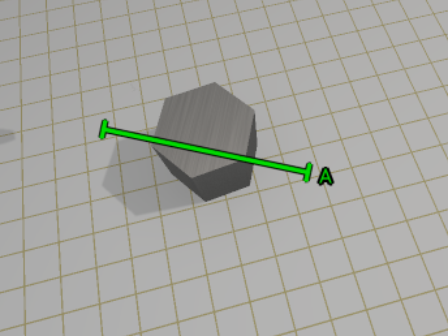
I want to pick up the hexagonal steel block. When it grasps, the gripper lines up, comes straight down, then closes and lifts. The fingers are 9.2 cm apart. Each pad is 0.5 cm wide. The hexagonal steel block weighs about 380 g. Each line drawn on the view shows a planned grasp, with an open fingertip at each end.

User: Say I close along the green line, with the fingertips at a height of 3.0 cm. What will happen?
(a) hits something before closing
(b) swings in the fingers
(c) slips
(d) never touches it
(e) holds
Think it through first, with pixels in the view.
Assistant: Open fingertips: [103, 129] and [307, 172]
Way in: clear.
The fingers overlap it by 0.6 cm from their tips.
Width at the pads: 3.9 cm
Once gripped, the pads press on it head-on.
Weight: about 380 g
Center of mass: [210, 144], 0.8 cm horizontally from the middle of where it's gripped
The pads can hold that.
Answer: e
